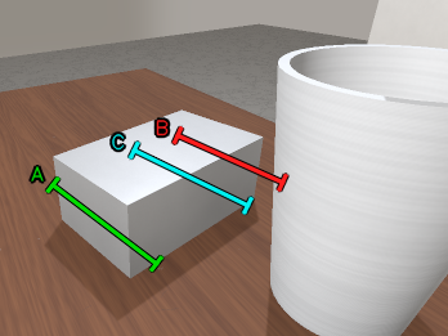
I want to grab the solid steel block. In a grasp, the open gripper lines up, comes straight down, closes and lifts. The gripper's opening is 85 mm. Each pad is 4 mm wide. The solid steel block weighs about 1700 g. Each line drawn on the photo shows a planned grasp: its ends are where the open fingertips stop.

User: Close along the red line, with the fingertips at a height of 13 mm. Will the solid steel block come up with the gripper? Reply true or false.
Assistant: false
